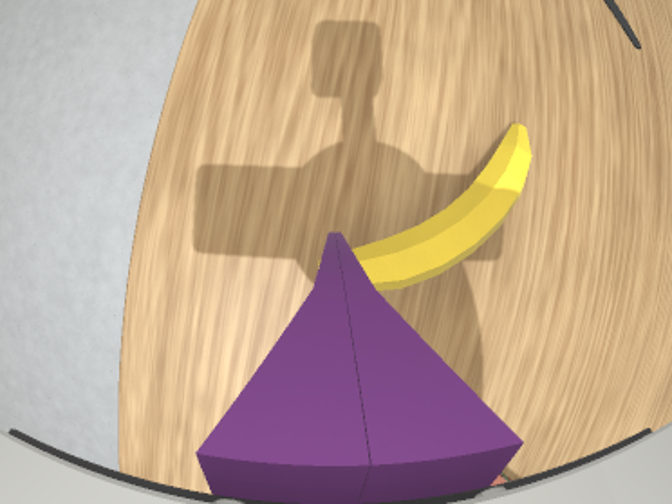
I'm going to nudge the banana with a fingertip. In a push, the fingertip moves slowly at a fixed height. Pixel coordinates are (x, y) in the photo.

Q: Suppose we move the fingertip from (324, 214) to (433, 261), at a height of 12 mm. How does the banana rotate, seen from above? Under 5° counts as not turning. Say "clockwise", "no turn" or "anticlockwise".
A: anticlockwise

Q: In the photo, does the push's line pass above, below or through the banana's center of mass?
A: Below it

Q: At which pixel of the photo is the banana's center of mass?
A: (453, 222)

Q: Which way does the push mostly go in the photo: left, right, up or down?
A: right
